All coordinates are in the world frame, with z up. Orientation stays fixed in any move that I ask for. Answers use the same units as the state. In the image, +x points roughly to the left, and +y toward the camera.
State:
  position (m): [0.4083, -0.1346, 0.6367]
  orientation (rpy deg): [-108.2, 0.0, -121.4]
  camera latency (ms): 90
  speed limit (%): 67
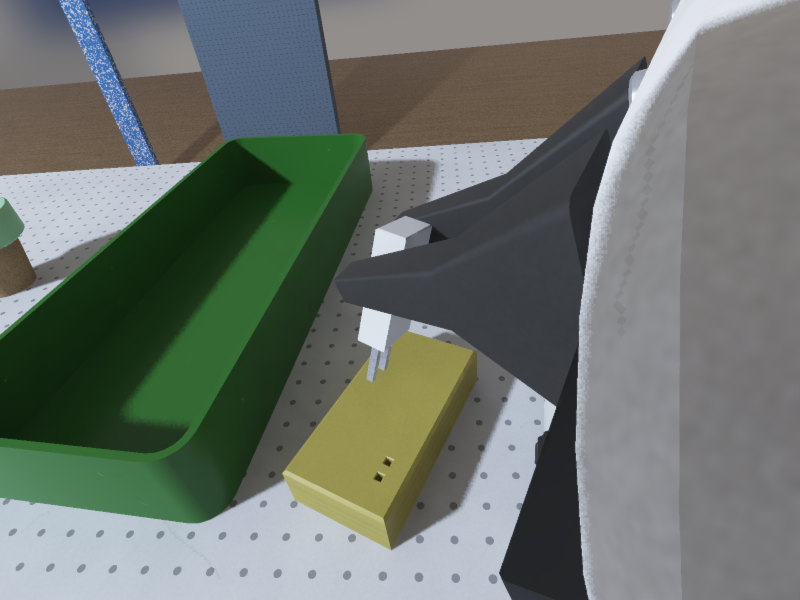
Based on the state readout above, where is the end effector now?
[0.4083, -0.1346, 0.6367]
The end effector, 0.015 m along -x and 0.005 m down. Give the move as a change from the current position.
[-0.0150, 0.0000, -0.0050]
